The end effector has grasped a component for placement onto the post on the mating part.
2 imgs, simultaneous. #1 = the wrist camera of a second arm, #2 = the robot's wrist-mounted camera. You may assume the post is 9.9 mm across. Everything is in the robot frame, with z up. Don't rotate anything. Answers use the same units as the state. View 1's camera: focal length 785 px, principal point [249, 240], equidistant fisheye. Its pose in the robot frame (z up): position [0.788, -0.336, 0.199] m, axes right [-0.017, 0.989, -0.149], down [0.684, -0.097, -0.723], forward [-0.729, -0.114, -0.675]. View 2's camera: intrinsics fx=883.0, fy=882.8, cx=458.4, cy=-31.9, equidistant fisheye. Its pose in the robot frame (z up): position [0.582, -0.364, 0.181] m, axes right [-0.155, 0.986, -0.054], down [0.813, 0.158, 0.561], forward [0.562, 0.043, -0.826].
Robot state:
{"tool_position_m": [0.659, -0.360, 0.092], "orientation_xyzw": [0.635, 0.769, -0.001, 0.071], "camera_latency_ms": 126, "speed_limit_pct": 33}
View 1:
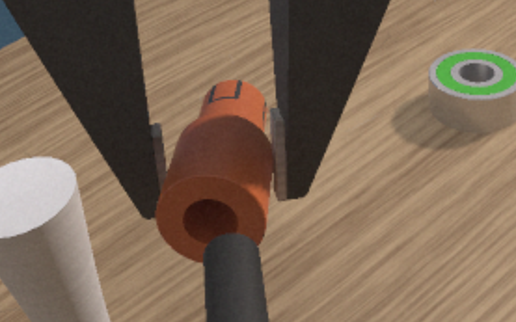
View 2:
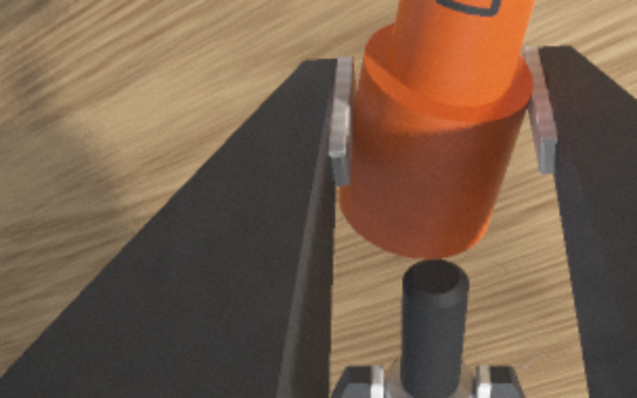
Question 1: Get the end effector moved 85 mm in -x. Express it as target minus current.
[-0.085, 0.000, 0.000]
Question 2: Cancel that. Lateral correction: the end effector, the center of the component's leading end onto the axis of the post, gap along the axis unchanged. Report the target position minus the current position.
[-0.001, 0.004, 0.002]
